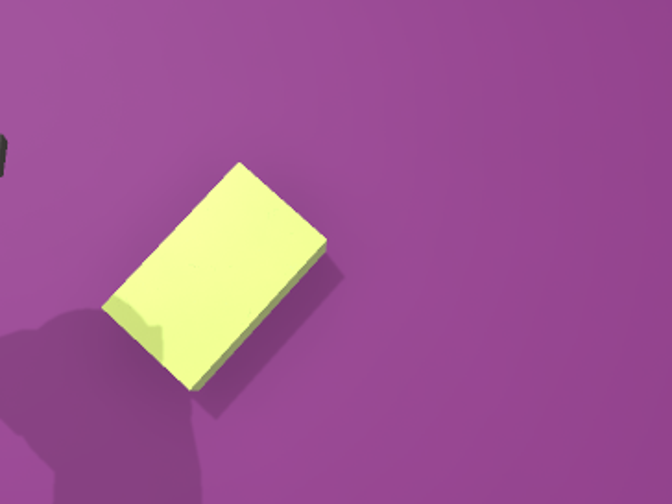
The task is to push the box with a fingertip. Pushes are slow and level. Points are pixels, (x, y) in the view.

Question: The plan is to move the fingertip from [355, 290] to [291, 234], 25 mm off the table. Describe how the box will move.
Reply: It slides, and turns counterclockwise by about 20° (seen from above).
